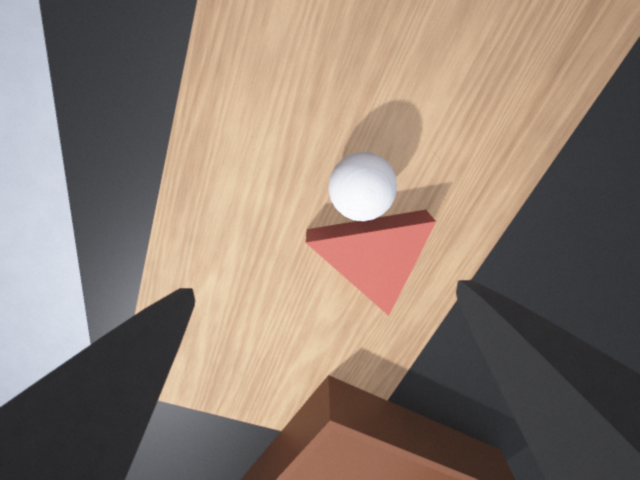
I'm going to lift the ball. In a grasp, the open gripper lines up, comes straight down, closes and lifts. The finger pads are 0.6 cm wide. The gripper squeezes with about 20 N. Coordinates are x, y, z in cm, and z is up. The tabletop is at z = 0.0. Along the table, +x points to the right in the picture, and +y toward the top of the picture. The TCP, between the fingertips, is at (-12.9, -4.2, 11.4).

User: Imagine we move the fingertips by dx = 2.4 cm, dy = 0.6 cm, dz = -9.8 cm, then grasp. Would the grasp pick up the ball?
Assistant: Yes.

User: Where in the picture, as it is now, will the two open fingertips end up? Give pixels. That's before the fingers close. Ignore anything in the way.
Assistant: (290, 188) and (434, 183)

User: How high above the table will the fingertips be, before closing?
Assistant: 1.6 cm

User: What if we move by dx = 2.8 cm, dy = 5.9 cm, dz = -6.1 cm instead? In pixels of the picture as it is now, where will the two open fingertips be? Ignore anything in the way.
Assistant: (287, 87) and (492, 81)
